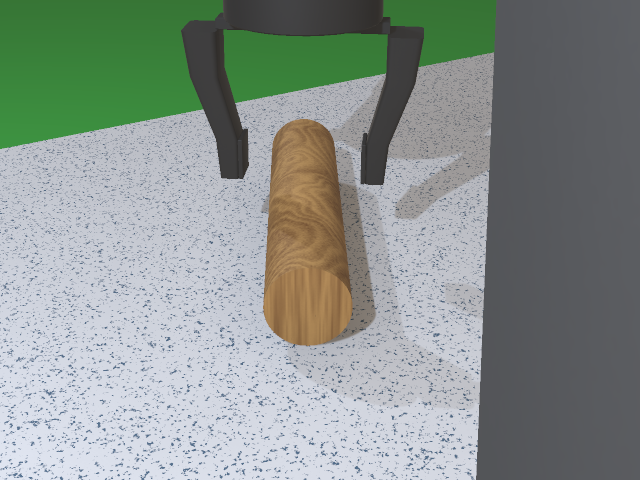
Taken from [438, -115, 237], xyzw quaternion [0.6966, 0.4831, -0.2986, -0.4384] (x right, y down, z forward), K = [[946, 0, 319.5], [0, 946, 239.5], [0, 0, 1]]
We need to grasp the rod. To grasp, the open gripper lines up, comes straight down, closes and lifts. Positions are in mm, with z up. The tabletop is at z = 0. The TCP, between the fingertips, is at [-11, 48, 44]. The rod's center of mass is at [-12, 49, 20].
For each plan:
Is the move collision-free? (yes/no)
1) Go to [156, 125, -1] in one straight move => no
